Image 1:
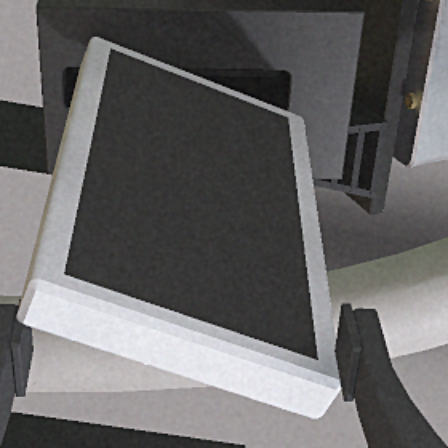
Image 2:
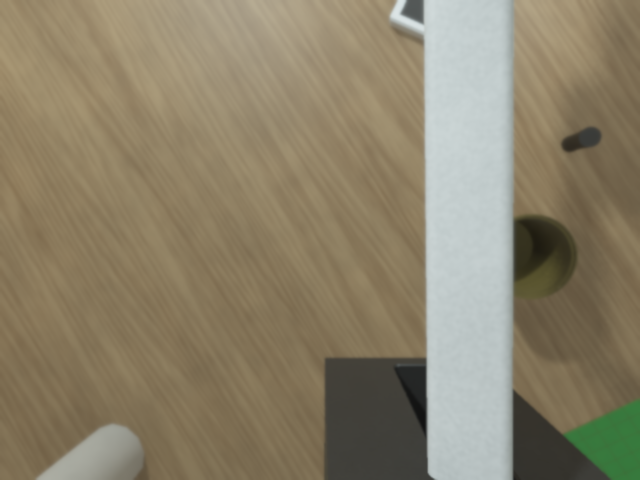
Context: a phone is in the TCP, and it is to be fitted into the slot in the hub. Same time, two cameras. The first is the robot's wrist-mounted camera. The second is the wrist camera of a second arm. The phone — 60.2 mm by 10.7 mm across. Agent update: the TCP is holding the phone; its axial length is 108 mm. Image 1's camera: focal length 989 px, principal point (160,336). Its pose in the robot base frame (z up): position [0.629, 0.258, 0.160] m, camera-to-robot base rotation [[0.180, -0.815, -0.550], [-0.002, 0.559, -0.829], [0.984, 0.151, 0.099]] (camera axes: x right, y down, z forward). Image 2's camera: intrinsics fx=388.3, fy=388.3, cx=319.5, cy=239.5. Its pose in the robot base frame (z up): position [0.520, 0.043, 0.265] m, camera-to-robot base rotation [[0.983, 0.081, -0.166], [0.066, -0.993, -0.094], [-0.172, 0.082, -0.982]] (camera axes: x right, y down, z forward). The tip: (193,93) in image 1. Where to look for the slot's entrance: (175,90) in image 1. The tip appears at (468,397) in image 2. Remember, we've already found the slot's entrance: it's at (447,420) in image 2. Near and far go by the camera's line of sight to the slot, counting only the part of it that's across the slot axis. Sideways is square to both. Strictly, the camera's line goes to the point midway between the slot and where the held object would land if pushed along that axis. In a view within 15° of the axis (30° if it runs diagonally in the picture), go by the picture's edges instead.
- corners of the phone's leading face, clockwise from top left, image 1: (95,39), (298,118), (285,143), (86,66)
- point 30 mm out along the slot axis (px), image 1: (174,141)
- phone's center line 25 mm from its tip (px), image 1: (191,137)
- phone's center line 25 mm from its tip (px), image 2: (468,276)
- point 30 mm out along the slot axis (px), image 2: (450,284)
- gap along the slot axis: 7 mm
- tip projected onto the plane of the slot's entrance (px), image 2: (467,432)
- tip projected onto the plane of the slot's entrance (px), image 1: (193,81)
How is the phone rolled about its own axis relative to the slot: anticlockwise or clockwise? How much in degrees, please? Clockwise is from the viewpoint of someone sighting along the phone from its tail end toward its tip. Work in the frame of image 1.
21° clockwise
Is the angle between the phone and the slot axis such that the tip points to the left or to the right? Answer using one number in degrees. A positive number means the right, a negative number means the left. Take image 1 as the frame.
1
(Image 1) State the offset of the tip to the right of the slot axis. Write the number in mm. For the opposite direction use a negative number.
5
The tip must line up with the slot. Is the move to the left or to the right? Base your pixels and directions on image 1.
left
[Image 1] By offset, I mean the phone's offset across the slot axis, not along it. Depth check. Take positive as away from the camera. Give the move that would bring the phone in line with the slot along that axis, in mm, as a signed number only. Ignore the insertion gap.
+3
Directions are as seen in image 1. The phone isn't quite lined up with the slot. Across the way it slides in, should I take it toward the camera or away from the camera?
away
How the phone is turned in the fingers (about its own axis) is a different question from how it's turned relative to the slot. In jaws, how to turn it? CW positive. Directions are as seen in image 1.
-21°
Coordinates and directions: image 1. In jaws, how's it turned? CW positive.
+21°
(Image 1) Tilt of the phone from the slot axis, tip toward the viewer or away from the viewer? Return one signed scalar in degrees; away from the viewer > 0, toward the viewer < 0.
-1
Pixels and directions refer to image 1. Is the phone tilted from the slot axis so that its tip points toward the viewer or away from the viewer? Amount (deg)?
1° toward
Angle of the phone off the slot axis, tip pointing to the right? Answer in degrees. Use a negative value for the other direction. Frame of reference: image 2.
2
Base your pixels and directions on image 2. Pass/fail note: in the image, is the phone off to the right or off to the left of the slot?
Off to the right
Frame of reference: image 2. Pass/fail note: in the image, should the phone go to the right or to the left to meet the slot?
To the left
